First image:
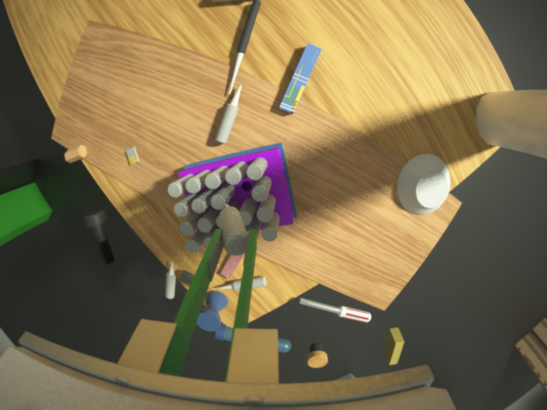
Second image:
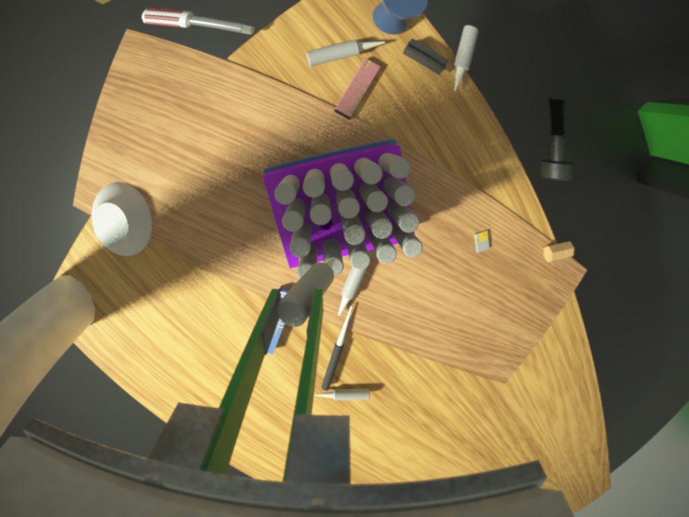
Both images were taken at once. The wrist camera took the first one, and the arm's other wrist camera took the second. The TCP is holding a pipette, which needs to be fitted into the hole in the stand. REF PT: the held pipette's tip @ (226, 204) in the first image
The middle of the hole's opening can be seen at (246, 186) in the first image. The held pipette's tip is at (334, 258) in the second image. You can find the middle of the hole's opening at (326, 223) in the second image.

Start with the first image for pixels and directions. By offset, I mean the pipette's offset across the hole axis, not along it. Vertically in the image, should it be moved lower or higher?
Lower
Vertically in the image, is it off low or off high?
High
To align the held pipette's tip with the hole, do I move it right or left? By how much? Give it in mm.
3.8 mm right
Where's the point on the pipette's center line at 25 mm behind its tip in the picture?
(229, 216)
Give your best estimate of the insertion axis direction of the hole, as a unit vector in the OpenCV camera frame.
[0.07, -0.30, 0.95]
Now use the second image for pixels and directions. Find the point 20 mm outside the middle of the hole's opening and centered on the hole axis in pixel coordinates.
(326, 231)
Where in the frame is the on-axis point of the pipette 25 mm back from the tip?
(321, 274)
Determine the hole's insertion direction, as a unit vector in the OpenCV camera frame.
[-0.07, -0.37, 0.93]
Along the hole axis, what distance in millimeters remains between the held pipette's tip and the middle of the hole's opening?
Unclear at this size: probably 64 to 92 mm. A closer look would help.
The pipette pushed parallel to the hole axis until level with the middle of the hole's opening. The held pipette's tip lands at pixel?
(330, 226)
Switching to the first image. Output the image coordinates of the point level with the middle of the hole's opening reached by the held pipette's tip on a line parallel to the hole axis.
(243, 184)
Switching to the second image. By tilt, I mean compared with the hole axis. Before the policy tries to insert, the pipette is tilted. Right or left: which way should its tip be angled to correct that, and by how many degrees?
Left, 18.2 degrees
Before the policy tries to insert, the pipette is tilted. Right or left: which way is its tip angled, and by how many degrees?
Right, 18.2 degrees
